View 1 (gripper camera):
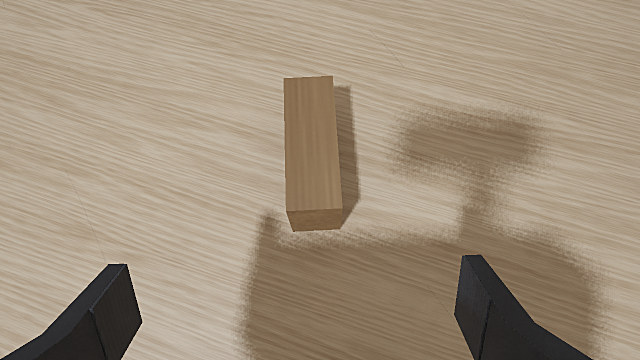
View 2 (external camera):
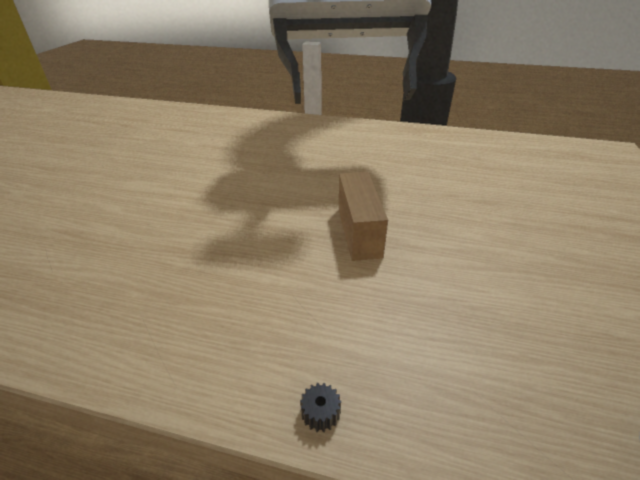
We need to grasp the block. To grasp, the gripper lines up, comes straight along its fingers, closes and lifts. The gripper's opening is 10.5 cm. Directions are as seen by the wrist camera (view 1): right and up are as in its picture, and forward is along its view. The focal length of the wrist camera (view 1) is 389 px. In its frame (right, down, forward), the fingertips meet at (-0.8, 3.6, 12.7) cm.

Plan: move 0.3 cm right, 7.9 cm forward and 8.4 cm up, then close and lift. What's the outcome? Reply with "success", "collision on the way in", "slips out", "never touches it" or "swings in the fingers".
never touches it

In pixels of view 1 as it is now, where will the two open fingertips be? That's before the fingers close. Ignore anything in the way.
(212, 92) and (410, 86)

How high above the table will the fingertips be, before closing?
5.9 cm
